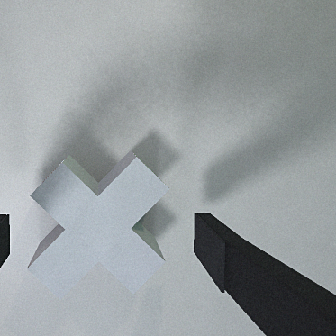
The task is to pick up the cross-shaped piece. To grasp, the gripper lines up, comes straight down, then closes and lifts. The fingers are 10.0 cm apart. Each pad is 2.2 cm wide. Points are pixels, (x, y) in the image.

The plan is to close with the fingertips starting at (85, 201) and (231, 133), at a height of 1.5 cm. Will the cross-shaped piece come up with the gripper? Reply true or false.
false
